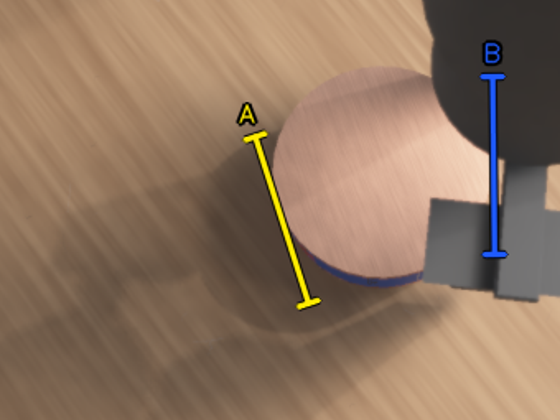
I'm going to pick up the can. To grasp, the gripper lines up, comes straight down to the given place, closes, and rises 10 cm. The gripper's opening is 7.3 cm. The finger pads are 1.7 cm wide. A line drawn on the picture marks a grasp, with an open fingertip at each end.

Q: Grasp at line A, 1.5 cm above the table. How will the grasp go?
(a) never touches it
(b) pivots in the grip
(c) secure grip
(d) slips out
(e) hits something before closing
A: d
